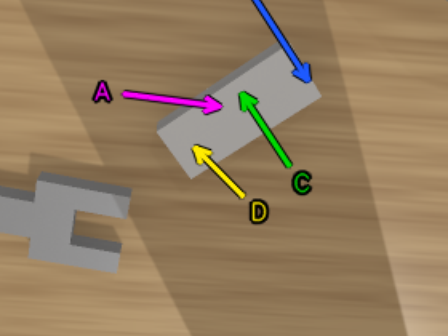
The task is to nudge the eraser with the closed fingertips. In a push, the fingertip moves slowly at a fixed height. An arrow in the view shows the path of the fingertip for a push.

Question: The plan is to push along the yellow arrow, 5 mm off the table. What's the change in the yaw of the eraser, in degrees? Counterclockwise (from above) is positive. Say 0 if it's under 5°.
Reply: -22
